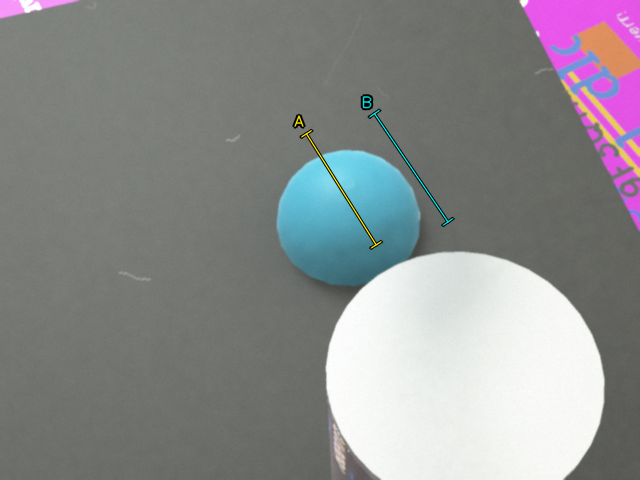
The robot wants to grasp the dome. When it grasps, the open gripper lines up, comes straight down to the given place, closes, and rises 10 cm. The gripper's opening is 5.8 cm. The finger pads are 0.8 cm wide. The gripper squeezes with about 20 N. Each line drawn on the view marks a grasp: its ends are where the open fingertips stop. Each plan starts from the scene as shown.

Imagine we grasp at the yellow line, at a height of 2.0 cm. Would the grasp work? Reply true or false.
false

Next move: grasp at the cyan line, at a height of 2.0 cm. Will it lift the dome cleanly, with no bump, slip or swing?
No.
